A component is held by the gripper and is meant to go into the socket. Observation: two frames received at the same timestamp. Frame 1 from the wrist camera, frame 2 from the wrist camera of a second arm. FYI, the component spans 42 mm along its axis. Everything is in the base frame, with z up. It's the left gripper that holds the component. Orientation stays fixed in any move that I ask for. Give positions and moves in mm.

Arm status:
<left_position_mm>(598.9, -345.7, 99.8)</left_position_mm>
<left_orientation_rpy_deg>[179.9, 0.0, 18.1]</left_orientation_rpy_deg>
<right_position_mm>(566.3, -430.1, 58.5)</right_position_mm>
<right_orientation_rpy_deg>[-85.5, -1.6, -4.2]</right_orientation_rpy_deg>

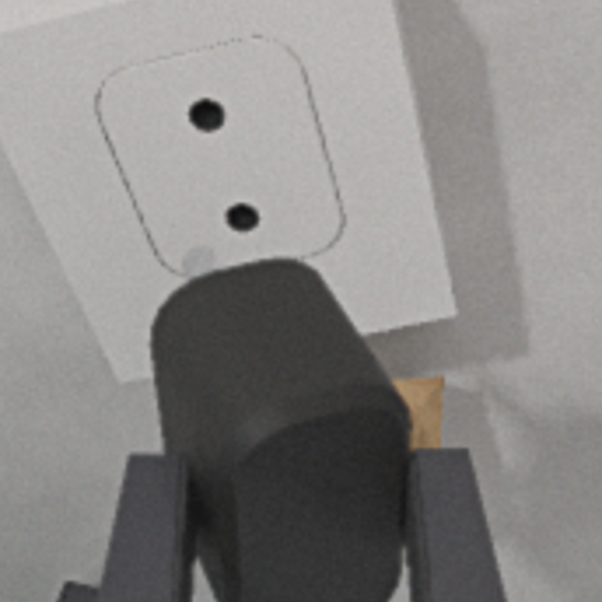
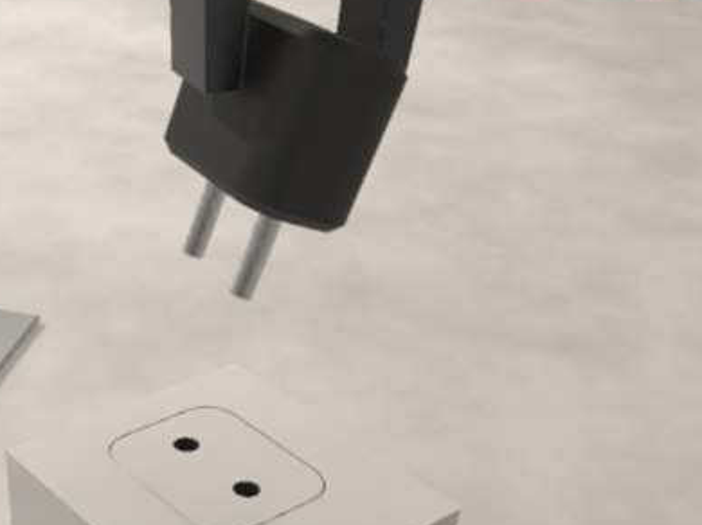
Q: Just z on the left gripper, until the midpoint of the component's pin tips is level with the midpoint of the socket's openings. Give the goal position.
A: (598.9, -345.7, 59.9)
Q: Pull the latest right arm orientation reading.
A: [-85.5, -1.6, -4.2]
